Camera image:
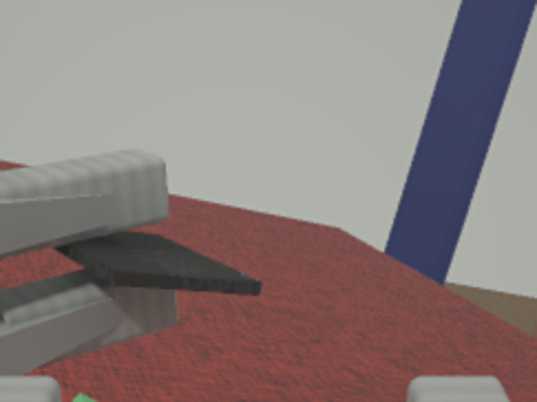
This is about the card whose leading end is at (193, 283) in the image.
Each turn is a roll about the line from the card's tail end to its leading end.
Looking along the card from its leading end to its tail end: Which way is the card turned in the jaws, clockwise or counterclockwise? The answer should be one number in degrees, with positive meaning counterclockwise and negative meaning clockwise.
-18.5

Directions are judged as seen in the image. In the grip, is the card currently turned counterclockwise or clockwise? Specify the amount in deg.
18.5° clockwise

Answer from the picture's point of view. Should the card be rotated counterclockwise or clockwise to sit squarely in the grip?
counterclockwise
